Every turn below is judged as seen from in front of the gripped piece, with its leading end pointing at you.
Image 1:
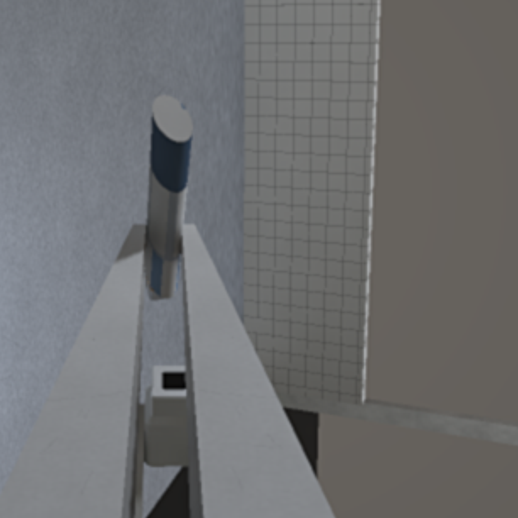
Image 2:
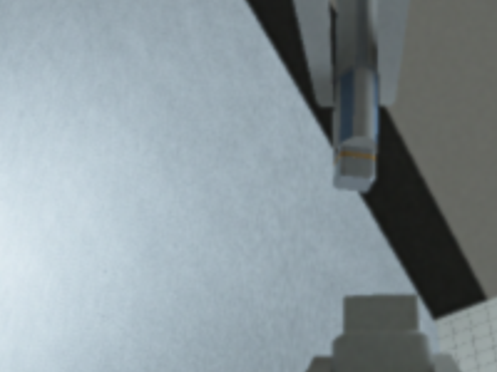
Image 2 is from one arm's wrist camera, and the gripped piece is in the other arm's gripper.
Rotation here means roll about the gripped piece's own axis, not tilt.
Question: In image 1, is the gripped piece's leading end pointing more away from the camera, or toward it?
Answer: Away
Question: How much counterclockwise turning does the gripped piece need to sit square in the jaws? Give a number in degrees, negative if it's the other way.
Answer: +15
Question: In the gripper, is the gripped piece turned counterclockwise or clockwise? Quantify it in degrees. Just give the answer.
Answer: 15° clockwise
